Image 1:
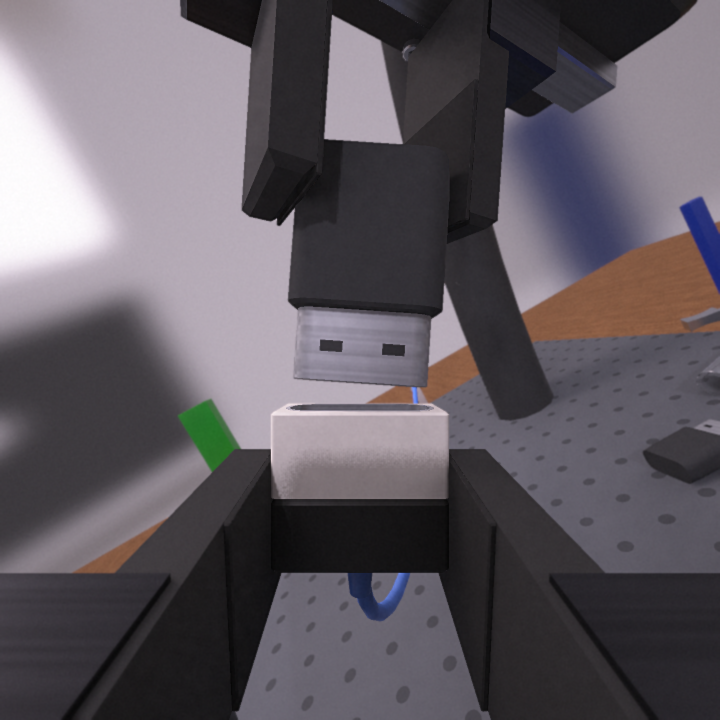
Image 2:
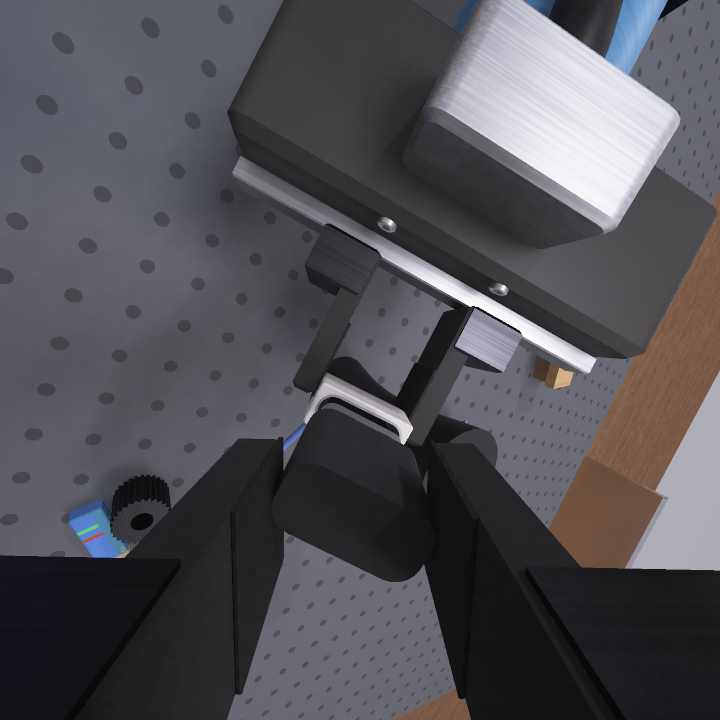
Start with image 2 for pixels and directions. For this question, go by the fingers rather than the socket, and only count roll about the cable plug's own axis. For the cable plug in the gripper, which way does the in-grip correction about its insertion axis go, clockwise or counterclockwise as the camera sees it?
counterclockwise
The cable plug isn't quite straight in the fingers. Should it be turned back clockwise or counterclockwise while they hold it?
It should be turned back counterclockwise, 27 degrees.
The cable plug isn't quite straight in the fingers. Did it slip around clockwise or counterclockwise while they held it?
It slipped around clockwise, 27 degrees.
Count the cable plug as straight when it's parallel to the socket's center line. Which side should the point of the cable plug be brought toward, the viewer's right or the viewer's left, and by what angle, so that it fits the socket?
The viewer's left, 4°
